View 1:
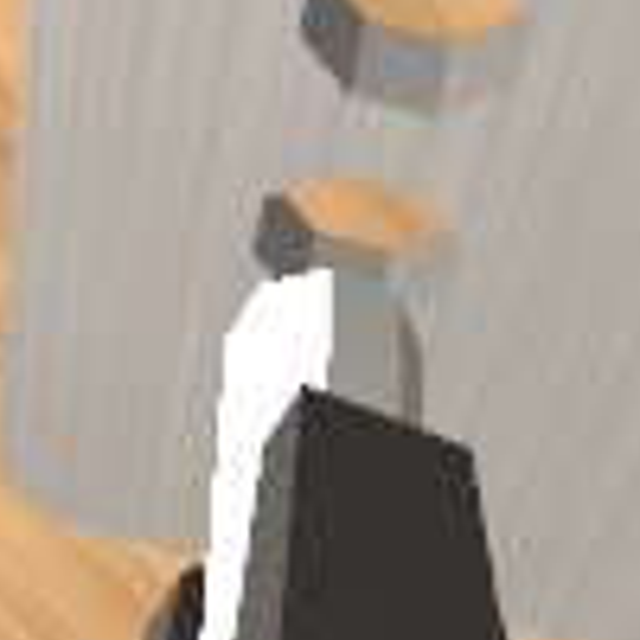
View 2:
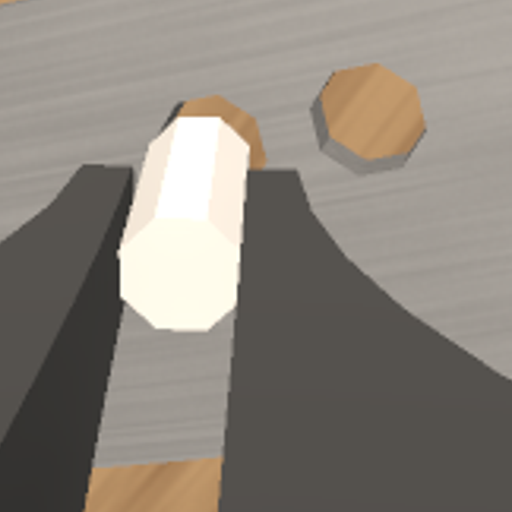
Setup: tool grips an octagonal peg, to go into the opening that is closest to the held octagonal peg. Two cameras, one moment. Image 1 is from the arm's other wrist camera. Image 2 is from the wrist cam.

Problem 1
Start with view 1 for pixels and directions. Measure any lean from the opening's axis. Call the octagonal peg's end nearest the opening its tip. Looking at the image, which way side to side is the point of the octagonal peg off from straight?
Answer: Left

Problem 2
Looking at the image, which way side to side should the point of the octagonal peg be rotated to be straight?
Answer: Right

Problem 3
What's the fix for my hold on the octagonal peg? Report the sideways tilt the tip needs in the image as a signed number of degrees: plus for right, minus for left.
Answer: 6°

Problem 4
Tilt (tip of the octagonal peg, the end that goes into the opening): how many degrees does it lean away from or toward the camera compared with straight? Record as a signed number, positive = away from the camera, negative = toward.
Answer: 11°

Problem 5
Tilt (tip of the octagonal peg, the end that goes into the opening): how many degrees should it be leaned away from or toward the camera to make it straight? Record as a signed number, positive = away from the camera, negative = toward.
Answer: -11°

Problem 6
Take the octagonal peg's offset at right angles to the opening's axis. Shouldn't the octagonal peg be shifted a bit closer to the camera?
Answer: No
